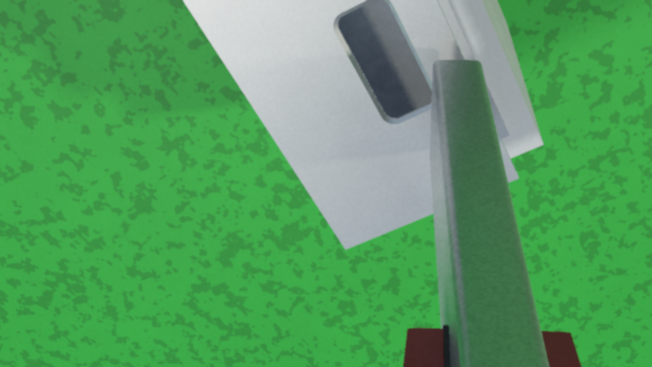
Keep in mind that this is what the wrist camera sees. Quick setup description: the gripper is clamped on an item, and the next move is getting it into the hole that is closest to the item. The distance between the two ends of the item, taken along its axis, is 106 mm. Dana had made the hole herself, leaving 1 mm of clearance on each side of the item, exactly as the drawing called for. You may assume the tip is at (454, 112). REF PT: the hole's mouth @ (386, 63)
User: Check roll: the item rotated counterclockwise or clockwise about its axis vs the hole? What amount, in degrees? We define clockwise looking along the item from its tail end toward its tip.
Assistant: 27° clockwise
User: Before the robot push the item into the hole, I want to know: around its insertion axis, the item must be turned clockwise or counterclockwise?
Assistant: Counterclockwise
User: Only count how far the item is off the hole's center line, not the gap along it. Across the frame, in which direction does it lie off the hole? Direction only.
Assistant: right
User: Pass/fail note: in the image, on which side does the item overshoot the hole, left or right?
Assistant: Right
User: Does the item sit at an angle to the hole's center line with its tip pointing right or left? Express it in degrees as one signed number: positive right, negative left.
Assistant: -1
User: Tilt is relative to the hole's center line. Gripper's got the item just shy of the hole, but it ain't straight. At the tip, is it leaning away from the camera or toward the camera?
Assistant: Toward
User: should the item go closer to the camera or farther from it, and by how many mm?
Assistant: closer to the camera, 8.8 mm
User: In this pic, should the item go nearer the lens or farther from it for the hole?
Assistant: Nearer
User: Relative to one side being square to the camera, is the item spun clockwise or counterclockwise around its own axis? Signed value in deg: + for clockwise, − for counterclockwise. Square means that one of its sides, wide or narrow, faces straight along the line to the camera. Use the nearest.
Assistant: 10
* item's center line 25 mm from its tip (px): (461, 164)
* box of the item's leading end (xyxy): [431, 60, 479, 160]
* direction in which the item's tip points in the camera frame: [-0.03, -0.60, 0.80]
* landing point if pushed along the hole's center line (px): (453, 96)
